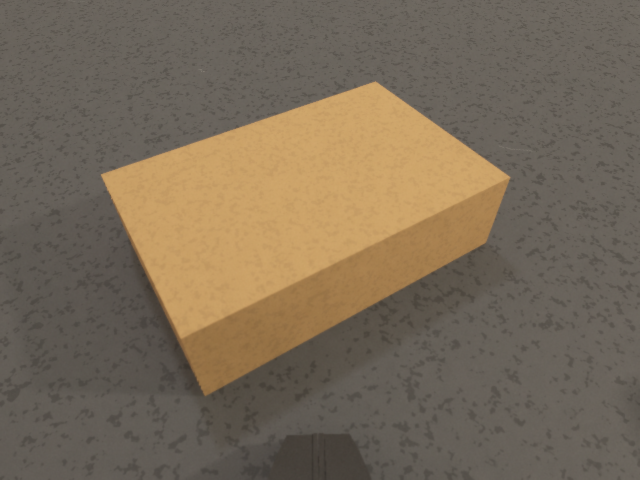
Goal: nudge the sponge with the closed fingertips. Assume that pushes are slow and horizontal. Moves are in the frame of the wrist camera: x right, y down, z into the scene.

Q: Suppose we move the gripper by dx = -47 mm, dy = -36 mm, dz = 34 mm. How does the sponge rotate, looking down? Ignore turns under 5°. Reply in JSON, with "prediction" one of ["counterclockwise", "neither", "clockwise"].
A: {"prediction": "clockwise"}

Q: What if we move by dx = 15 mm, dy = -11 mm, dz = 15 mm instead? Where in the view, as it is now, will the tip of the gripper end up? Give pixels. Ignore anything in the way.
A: (372, 380)

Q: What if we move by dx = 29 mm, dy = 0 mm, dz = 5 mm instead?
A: (433, 436)
